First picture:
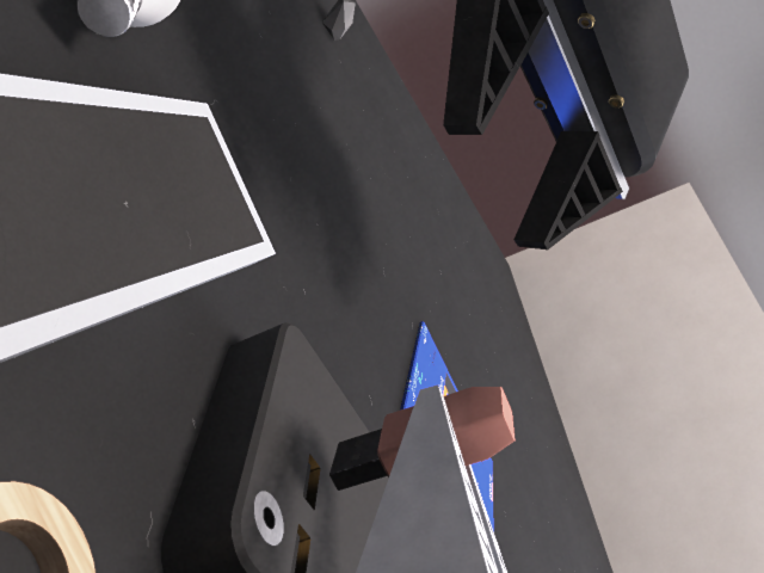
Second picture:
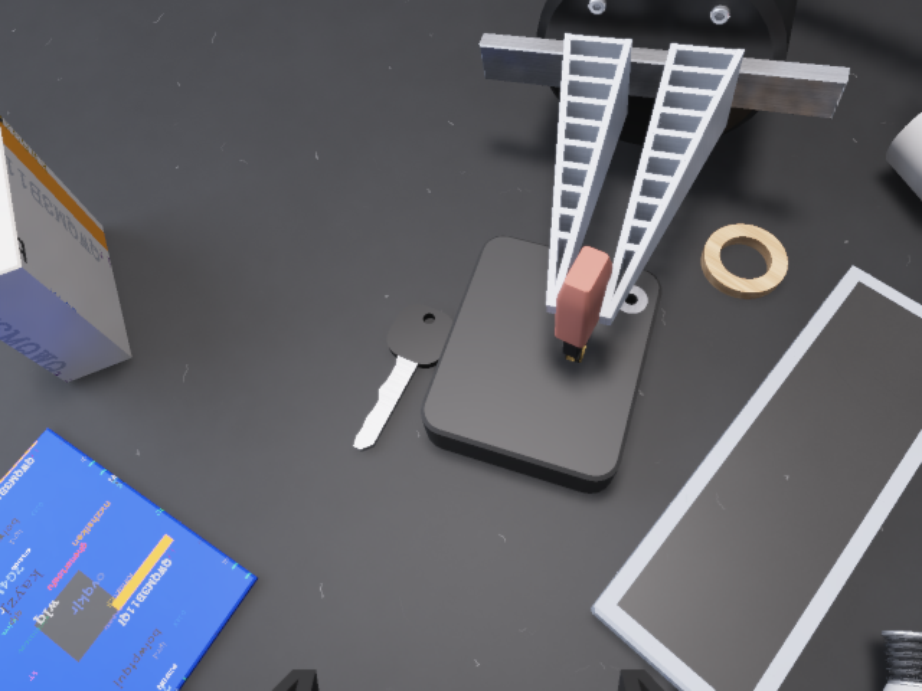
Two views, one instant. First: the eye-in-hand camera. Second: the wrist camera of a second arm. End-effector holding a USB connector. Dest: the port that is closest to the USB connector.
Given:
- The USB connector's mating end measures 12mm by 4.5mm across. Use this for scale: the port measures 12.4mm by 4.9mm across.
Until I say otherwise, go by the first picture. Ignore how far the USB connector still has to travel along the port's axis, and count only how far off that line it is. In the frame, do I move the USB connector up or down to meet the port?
down

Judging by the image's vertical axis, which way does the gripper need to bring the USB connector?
Down

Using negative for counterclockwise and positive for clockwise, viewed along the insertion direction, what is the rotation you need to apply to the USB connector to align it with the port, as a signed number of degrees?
-11°

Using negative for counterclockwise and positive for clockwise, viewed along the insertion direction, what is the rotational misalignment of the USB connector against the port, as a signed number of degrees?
+11°

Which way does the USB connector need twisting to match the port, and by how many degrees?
Counterclockwise, 11°

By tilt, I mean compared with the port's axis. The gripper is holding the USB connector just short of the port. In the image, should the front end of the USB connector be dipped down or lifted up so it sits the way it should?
down

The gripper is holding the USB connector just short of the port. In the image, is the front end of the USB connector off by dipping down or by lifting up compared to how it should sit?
up

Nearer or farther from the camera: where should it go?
nearer

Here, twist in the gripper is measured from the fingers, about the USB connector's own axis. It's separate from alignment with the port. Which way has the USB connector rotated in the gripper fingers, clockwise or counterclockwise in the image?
Clockwise
